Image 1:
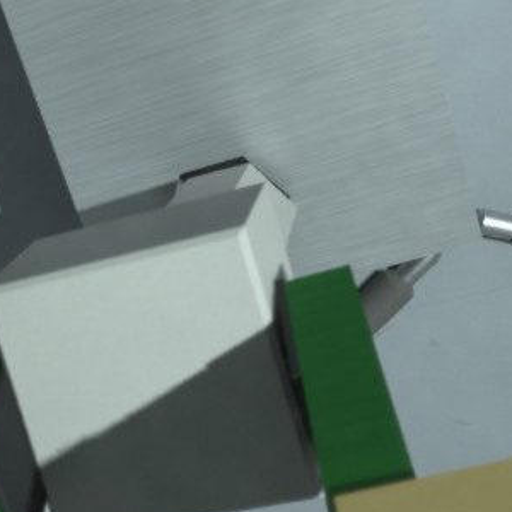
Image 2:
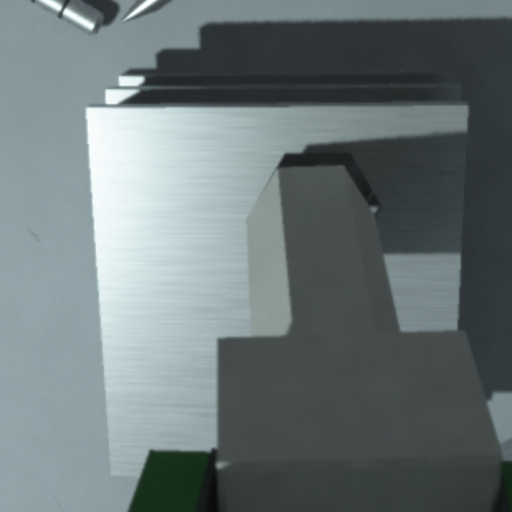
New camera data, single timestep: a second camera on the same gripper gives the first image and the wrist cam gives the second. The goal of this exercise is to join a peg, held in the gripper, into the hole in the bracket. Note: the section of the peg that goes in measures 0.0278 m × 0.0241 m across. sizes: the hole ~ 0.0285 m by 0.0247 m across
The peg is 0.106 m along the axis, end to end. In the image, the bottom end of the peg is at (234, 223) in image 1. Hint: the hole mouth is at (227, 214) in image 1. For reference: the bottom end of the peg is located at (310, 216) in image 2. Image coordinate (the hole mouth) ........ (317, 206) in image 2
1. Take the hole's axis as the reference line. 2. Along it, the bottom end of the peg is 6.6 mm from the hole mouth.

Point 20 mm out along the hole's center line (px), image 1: (231, 251)
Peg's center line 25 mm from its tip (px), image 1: (219, 251)
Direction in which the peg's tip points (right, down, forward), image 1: [0.29, -0.19, 0.94]
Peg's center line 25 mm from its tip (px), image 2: (318, 276)
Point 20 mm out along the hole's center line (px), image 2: (314, 234)
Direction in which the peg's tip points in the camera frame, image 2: [0.01, -0.55, 0.83]
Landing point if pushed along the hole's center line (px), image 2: (311, 208)
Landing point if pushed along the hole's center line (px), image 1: (233, 211)
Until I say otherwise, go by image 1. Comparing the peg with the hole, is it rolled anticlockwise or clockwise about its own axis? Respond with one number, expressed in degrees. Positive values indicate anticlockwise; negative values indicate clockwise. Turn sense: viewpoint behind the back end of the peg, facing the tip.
-0.1
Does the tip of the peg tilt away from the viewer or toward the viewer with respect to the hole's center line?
Away
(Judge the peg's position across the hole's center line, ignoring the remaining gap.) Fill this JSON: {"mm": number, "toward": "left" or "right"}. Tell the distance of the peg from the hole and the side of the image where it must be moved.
{"mm": 1, "toward": "left"}
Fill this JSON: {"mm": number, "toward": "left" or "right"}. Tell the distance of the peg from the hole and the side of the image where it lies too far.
{"mm": 1, "toward": "right"}
